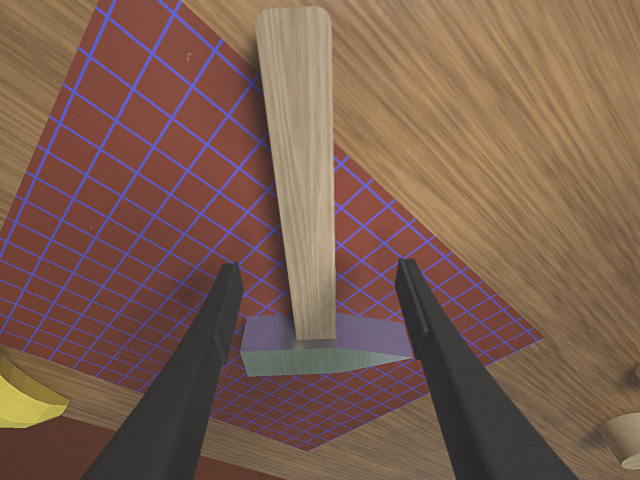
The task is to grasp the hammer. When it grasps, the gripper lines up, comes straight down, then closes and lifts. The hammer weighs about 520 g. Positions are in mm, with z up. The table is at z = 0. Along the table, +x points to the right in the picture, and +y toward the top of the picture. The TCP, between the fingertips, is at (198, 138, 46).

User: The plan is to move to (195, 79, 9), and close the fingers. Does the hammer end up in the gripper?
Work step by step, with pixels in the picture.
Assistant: Open fingertips: (260, 305) and (364, 302)
Their height above the table: 9 mm
Way in: clear.
The fingers overlap it by 11 mm from their tips.
Width at the pads: 24 mm
Once gripped, the pads press on it head-on.
Weight: about 520 g
Center of mass: (311, 334), 24 mm horizontally from the middle of where it's gripped
The pads can hold that.
Answer: Yes.

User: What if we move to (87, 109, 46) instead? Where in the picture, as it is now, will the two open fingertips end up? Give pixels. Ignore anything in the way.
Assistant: (4, 326) and (143, 322)

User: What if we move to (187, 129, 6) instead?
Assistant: (235, 236) and (355, 233)
